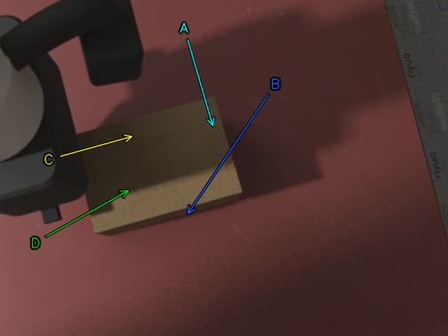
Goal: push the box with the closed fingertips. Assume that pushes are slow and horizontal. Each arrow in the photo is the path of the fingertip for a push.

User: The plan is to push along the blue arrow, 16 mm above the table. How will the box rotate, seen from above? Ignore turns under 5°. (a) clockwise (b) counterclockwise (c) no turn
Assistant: a
